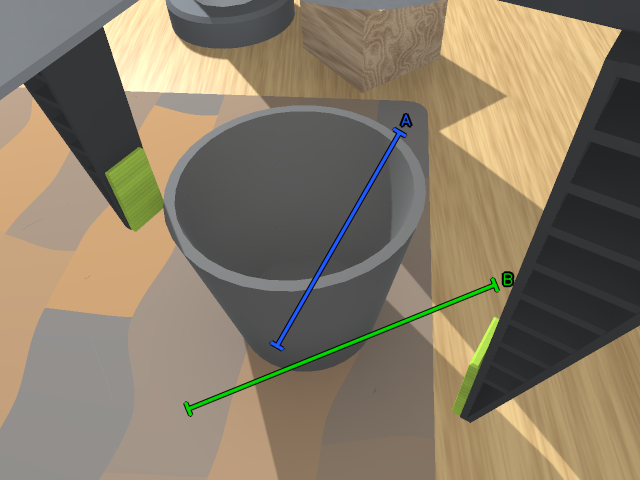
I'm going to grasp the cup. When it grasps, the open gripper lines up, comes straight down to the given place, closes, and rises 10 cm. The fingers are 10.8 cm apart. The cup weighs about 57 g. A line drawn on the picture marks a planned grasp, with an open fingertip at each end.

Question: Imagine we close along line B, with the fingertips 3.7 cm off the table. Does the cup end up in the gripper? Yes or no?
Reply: No
